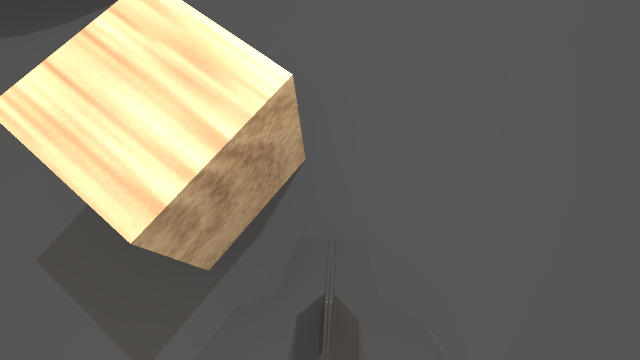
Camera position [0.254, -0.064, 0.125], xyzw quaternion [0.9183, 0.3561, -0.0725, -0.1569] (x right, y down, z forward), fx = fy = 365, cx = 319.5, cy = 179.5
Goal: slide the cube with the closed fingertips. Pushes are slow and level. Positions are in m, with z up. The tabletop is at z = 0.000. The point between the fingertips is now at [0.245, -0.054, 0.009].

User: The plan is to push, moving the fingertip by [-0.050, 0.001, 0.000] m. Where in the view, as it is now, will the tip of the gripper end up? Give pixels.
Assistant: [225, 163]

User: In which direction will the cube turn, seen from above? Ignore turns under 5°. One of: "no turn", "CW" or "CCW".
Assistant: CCW

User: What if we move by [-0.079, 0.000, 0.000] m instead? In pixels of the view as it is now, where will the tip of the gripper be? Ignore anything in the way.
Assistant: [168, 115]
